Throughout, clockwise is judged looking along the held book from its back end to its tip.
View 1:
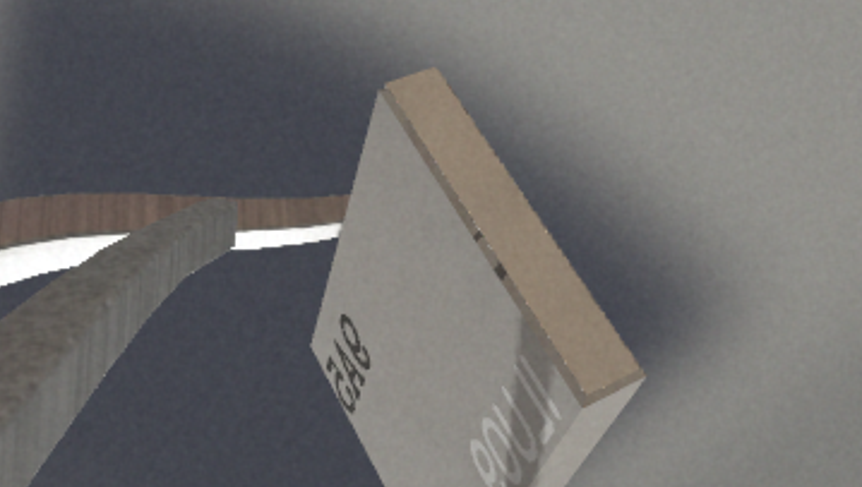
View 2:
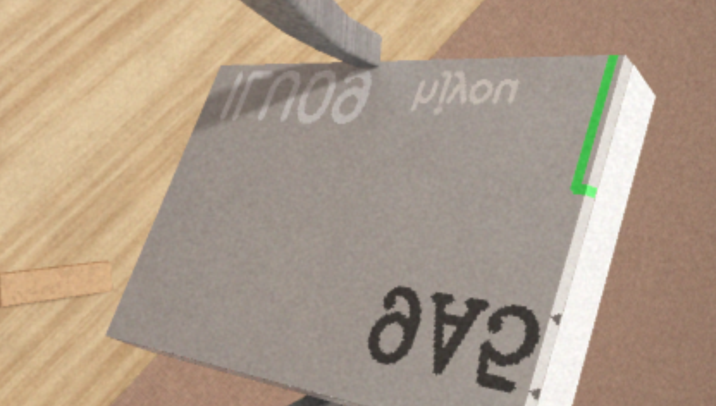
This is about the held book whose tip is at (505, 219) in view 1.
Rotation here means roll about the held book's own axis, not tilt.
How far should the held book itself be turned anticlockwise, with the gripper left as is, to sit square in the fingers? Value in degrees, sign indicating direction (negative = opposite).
22.9
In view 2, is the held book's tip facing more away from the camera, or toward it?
Away
